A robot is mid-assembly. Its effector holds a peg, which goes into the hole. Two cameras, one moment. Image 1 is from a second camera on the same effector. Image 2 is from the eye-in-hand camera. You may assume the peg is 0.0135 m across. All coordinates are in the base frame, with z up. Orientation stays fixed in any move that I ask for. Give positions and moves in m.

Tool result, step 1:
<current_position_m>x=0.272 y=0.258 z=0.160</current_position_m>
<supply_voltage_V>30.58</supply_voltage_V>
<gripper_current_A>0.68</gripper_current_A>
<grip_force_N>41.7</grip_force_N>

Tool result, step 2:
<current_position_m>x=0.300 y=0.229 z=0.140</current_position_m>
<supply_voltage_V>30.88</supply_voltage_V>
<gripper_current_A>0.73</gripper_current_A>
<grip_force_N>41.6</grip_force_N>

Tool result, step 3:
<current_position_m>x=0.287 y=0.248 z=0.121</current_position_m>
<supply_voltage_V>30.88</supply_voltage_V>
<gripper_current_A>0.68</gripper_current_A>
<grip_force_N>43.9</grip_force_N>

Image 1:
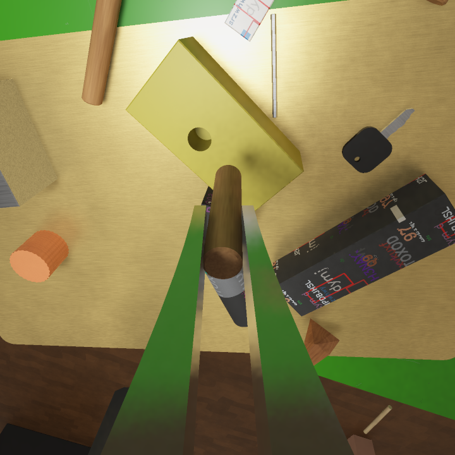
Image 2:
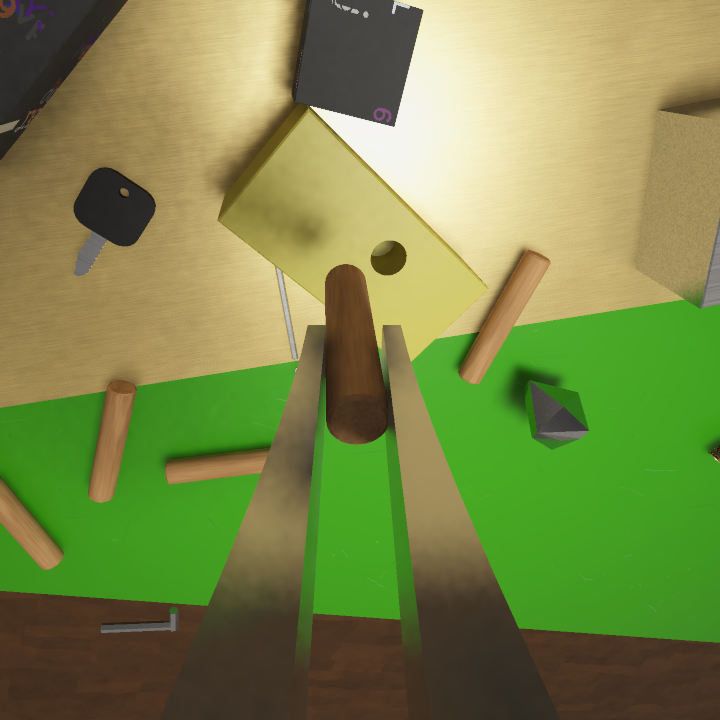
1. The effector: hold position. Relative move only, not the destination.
x=0.000 y=0.000 z=0.000
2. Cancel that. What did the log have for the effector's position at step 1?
x=0.272 y=0.258 z=0.160
